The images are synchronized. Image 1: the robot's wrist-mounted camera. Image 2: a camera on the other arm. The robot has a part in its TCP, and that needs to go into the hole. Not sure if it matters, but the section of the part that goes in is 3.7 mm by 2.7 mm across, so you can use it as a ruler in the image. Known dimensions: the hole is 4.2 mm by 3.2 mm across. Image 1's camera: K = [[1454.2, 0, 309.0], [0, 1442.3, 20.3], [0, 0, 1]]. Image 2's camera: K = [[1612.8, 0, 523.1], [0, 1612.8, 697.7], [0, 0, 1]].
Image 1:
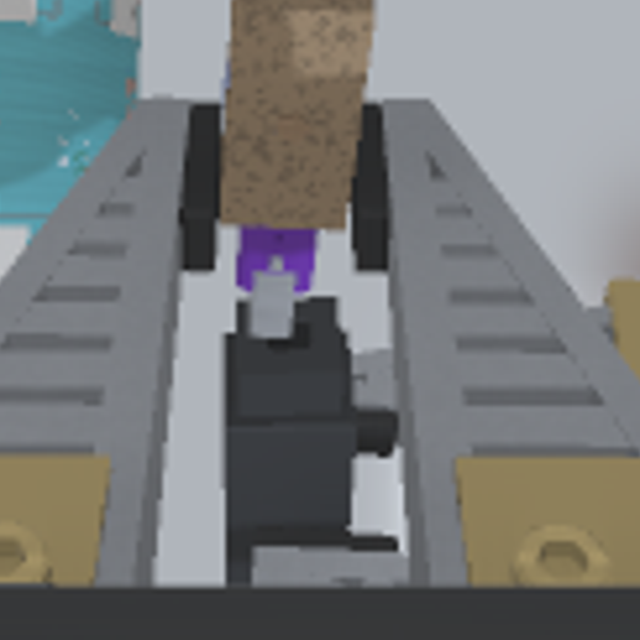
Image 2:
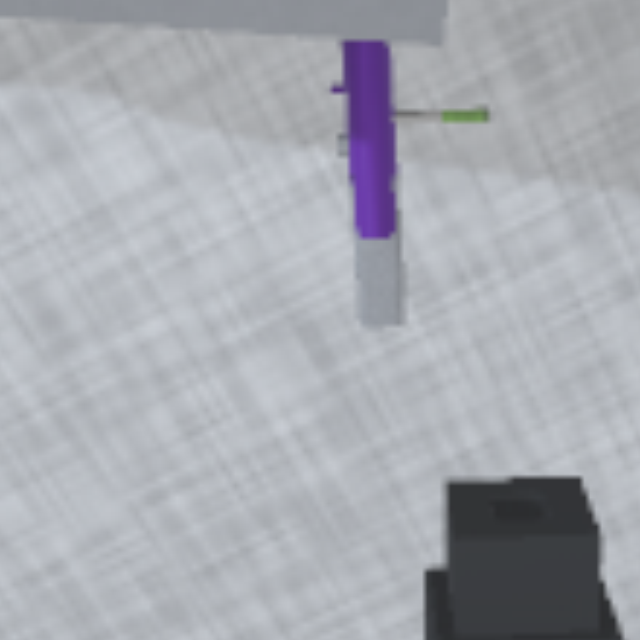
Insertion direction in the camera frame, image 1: [-0.02, 0.77, 0.64]
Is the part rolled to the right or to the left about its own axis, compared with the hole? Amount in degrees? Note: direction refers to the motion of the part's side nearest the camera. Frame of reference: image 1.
Unclear from this view: probably between 28 degrees left and 5 degrees right. I'd look again from closer, or from another side.
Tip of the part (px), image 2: (382, 317)
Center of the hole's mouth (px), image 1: (288, 334)
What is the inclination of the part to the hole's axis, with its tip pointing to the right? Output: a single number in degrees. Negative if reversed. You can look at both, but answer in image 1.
-3
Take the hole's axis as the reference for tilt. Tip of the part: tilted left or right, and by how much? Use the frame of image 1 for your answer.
Left by 3°
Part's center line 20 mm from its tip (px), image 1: (285, 165)
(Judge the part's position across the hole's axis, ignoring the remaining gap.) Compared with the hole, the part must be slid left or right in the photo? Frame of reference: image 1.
Right
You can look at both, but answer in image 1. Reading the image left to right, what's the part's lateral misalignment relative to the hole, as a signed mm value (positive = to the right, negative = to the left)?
-2 mm
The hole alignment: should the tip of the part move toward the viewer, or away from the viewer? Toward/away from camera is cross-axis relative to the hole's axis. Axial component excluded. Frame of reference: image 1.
Away
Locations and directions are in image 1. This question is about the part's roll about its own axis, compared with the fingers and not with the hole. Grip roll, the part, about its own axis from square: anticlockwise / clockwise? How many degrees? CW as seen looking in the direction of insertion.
Can't tell exactly from this view: somewhere between 17 degrees clockwise and 16 degrees anticlockwise. I'd look again from closer, or from another side.
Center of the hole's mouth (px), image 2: (519, 506)
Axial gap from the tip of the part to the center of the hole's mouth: 12 mm
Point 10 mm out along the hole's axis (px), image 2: (518, 350)
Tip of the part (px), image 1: (269, 325)
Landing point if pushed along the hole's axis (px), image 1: (268, 405)
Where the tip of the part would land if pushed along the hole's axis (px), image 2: (391, 498)
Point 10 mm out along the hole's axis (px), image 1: (290, 266)
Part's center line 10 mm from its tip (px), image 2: (372, 147)
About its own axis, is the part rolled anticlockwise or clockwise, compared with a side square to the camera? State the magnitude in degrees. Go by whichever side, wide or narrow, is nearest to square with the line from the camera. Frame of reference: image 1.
Unclear from this view: probably between 11 degrees clockwise and 30 degrees anticlockwise. I'd look again from closer, or from another side.
